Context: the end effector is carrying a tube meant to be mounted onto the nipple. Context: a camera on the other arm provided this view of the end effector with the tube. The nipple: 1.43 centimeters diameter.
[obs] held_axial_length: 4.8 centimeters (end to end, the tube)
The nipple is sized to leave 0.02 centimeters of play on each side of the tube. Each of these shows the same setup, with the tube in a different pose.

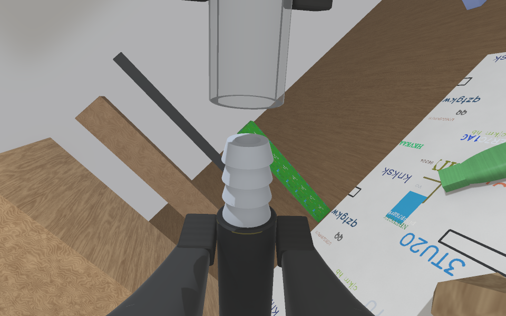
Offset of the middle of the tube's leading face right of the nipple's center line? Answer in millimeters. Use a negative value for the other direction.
0
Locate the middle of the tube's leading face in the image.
x=246, y=101
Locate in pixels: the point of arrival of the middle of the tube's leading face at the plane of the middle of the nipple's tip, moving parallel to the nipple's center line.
x=245, y=142

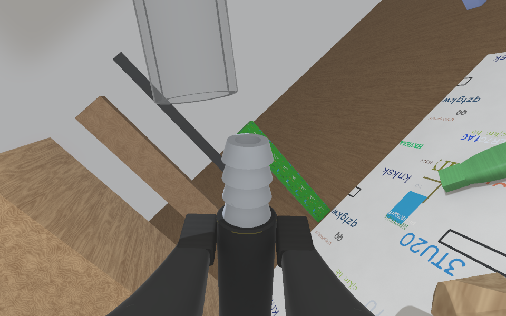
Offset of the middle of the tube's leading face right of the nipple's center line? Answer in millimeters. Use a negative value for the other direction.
-12
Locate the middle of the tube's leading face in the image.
x=196, y=97
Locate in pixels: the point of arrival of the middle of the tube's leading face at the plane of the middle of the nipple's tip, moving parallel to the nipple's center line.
x=199, y=152

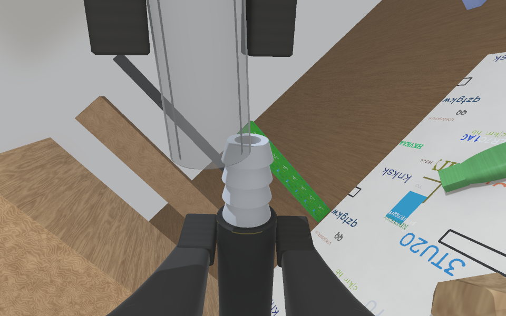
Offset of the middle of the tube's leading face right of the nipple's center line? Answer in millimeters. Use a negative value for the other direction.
-9
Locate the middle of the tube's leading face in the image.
x=211, y=152
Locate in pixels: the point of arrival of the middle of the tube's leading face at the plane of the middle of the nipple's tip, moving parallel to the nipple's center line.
x=211, y=155

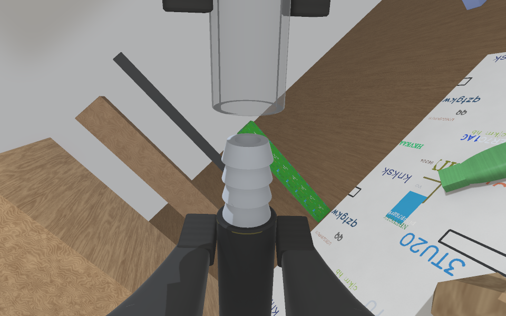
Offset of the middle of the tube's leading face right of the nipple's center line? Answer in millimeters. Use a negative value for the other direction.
0
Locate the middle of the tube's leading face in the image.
x=248, y=107
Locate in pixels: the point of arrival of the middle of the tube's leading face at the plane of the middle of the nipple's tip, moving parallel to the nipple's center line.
x=247, y=139

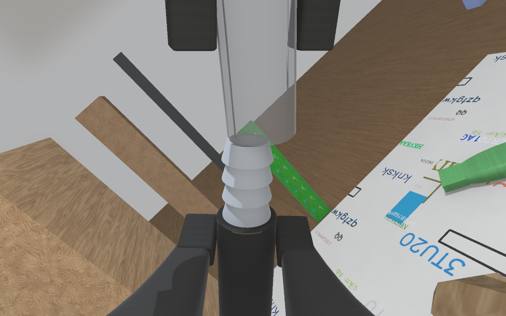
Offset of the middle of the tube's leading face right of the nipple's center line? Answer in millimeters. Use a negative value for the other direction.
4
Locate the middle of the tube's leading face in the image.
x=261, y=132
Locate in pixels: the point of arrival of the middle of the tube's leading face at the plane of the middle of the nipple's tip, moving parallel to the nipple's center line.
x=261, y=137

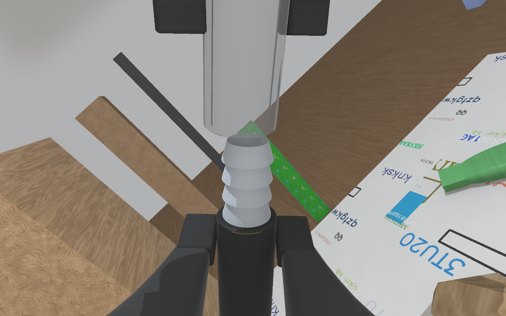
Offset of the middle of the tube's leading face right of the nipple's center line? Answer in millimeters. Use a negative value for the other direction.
-2
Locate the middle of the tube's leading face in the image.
x=239, y=124
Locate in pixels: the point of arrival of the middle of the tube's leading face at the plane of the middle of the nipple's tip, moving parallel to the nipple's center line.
x=239, y=141
